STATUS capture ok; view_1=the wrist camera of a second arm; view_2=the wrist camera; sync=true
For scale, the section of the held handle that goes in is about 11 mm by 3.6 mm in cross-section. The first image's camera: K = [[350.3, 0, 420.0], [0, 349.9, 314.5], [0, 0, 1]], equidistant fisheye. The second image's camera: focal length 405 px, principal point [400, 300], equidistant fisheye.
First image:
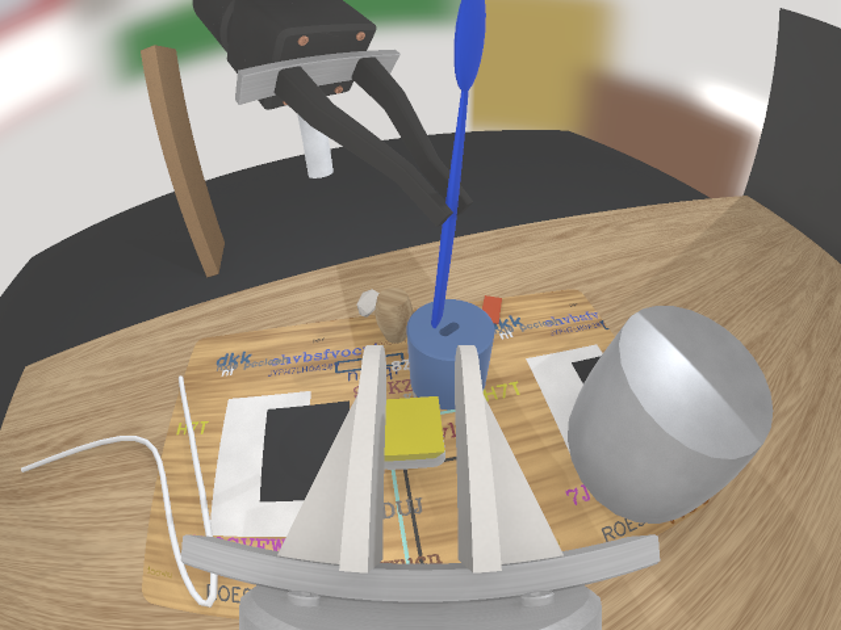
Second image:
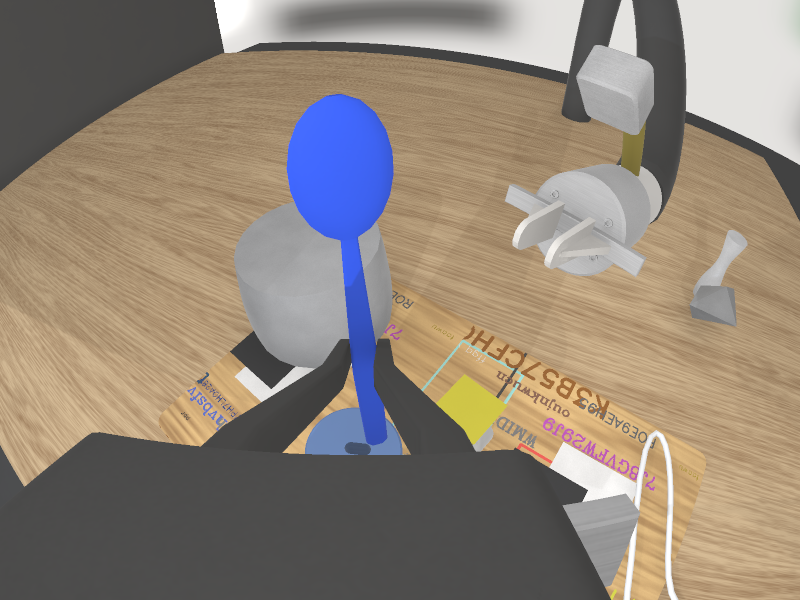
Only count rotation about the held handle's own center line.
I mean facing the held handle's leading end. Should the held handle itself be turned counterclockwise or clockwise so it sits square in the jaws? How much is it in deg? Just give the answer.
Counterclockwise, 16 degrees
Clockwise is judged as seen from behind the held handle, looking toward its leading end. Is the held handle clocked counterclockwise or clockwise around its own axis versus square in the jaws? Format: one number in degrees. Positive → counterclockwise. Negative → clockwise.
+16
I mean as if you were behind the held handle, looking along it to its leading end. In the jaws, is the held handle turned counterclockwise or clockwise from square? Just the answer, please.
Counterclockwise
